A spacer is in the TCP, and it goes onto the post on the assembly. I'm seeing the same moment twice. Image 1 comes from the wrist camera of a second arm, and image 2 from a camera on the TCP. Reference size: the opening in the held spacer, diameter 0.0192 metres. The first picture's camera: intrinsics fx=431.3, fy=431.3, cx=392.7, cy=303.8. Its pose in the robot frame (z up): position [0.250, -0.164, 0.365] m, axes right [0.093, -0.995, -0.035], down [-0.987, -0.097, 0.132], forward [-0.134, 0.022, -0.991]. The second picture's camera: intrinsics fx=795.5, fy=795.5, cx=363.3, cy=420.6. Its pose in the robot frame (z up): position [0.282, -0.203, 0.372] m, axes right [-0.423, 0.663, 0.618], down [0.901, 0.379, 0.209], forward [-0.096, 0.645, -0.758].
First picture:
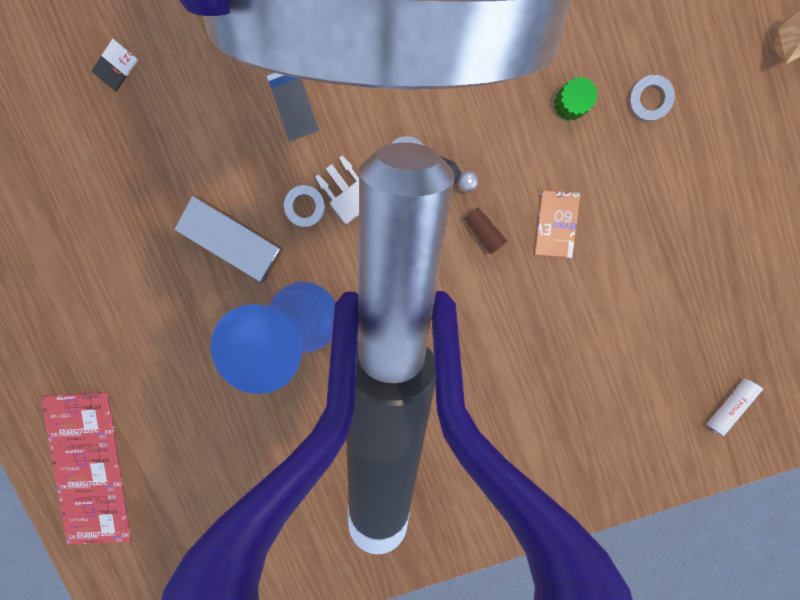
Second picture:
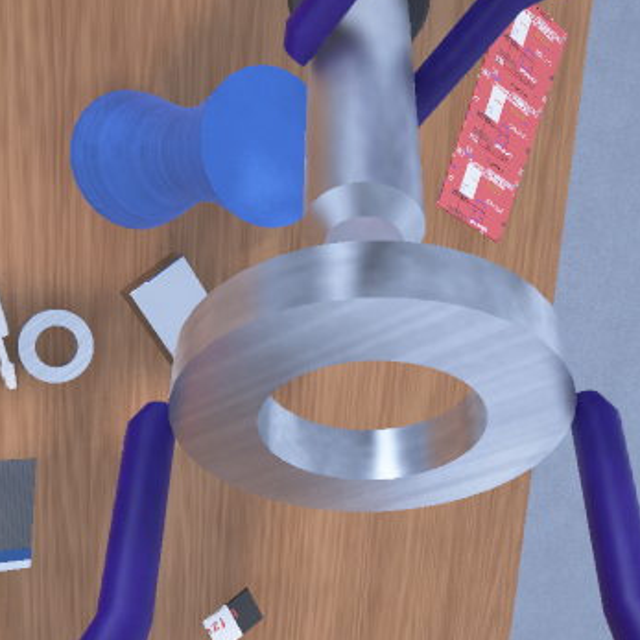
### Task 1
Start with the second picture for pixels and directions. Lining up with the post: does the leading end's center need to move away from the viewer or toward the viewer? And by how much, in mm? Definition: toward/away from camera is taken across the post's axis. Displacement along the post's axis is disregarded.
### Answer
Toward, 4.2 mm
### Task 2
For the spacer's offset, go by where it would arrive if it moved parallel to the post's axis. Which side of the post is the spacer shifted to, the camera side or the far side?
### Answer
The far side, 4.2 mm.
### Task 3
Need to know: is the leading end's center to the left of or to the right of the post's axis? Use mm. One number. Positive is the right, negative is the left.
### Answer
0.3
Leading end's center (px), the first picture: [385, 34]
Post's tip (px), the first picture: [408, 155]
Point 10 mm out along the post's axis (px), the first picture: [416, 57]
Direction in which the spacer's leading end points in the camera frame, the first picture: [-0.05, 0.72, 0.69]
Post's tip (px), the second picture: [364, 245]
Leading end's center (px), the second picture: [370, 374]
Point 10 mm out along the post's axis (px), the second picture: [366, 334]
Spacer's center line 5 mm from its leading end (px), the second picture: [372, 423]
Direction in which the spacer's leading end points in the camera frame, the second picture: [-0.02, -0.85, 0.52]
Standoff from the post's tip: 11.2 mm
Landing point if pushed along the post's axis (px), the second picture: [368, 276]
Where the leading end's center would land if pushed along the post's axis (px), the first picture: [381, 144]
